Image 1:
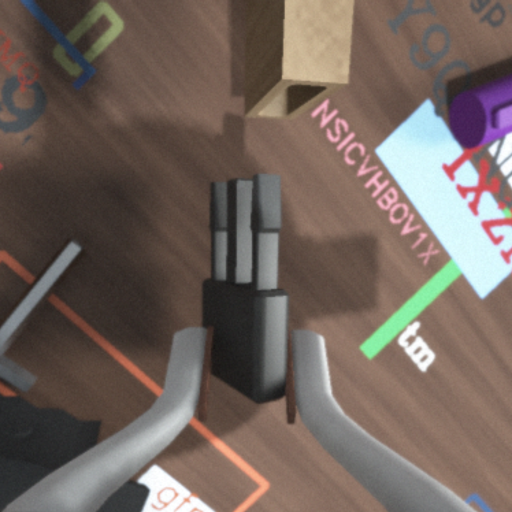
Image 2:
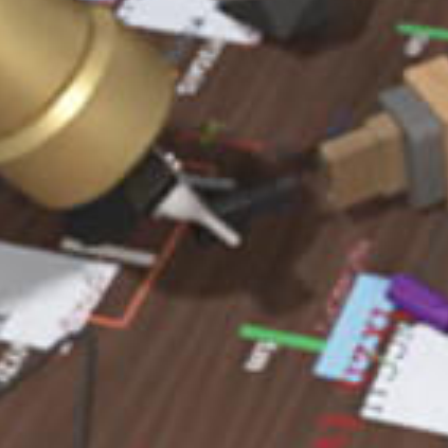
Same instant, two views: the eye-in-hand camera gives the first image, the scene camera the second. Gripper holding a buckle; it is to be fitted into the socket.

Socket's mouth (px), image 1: [288, 102]
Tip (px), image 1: [242, 179]
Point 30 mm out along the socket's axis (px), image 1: [281, 263]
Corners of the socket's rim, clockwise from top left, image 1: [256, 115], [291, 83], [329, 86], [285, 117]
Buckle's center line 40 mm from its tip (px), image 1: [240, 364]
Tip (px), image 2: [293, 191]
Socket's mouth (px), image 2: [327, 178]
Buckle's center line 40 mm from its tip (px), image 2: [207, 224]
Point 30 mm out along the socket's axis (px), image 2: [263, 204]
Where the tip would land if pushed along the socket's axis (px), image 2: [321, 180]
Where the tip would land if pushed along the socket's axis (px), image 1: [243, 108]

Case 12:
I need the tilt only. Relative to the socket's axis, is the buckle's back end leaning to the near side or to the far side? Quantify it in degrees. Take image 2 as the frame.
Near side, 1°

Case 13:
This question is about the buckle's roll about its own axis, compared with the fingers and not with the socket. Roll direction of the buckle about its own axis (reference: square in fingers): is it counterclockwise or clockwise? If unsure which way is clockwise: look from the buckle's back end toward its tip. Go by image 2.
Clockwise

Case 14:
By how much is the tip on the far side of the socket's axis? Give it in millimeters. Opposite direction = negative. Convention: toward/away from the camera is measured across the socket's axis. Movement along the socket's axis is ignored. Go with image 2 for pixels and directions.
+9.8

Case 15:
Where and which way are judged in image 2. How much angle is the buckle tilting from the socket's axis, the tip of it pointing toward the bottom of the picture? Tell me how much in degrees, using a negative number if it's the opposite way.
+1

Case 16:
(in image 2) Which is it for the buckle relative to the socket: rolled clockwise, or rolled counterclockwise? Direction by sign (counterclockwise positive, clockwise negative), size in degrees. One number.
-18

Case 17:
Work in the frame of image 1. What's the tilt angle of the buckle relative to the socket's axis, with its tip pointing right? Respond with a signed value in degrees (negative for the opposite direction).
-1

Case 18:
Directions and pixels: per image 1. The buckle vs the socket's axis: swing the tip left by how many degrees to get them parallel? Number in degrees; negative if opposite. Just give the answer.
-1
